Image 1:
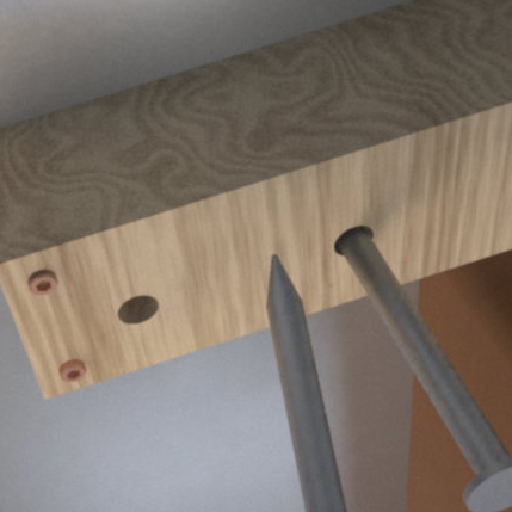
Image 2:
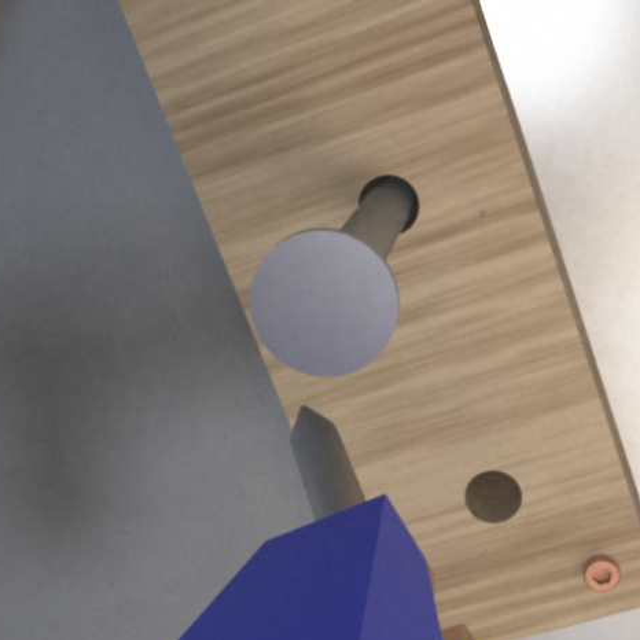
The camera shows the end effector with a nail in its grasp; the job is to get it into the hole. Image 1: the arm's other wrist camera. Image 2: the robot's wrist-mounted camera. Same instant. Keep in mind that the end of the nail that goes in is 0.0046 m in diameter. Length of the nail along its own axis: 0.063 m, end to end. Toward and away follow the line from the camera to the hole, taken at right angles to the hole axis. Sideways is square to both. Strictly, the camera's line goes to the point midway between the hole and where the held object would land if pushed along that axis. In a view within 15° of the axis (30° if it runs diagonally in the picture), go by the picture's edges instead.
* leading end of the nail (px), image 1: (274, 255)
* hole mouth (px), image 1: (138, 309)
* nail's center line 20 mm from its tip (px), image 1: (304, 405)
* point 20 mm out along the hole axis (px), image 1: (180, 425)
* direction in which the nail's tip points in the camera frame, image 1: [-0.08, -0.85, 0.53]
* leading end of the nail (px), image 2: (303, 408)
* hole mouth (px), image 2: (493, 497)
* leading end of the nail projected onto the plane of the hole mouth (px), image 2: (317, 381)
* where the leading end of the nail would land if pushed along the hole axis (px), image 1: (249, 209)
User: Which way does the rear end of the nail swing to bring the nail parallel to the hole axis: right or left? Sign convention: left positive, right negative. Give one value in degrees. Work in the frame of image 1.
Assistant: -13.8
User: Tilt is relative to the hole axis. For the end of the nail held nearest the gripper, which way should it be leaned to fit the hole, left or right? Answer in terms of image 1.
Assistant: right
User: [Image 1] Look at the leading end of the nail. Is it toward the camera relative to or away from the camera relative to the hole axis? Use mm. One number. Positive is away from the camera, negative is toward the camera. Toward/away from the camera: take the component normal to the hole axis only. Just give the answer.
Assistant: -10
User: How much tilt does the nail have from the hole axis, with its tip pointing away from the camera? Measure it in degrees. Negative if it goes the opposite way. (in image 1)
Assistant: -13.6
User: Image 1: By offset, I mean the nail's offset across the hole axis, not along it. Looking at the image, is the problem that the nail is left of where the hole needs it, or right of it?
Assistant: It's right of it.
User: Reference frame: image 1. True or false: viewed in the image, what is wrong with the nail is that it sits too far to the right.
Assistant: True
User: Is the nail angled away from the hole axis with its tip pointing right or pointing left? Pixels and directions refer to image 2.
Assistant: left
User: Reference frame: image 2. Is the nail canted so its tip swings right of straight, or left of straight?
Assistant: Left
